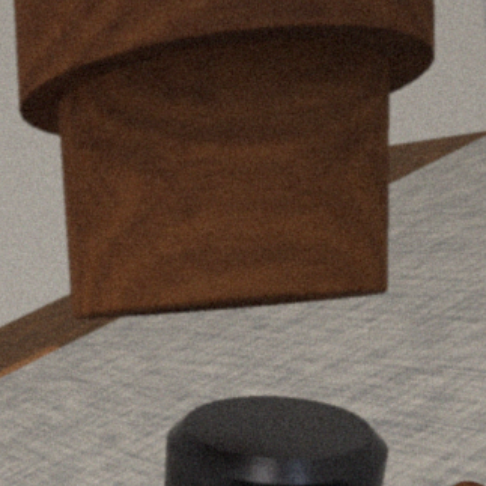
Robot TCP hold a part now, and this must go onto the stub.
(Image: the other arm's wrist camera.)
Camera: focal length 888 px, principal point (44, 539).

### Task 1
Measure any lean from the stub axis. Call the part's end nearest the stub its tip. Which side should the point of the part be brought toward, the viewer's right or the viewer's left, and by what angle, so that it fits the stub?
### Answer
The viewer's left, 6°
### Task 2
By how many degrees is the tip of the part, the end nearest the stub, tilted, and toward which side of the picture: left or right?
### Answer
6° to the right
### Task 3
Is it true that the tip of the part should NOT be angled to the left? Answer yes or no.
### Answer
no
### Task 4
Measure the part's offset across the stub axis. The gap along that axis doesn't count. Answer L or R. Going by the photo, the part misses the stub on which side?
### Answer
L
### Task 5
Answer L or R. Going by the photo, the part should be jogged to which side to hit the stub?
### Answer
R
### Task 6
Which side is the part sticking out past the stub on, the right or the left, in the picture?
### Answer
left
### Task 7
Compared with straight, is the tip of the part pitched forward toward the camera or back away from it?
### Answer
The tip is pitched forward toward the camera.
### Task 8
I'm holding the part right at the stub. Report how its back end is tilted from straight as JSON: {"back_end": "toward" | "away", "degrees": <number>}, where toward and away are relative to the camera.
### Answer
{"back_end": "away", "degrees": 14}
